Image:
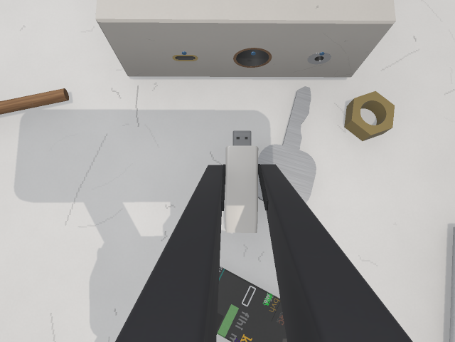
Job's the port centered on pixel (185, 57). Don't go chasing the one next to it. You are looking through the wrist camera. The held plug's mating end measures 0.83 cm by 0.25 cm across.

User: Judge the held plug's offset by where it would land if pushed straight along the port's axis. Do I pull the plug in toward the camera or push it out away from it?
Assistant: Pull it in toward the camera, 9.2 mm.
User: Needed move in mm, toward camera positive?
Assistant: 9.2 mm
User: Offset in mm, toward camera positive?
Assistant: -9.2 mm
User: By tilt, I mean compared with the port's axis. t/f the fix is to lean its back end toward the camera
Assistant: true
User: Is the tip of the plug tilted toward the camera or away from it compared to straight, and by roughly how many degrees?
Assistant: Toward the camera, 8°
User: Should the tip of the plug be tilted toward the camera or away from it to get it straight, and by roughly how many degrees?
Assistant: Away from the camera, 8°
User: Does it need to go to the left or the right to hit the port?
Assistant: left
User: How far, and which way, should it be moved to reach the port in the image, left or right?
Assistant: 25.1 mm left
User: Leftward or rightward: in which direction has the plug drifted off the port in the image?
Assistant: Rightward
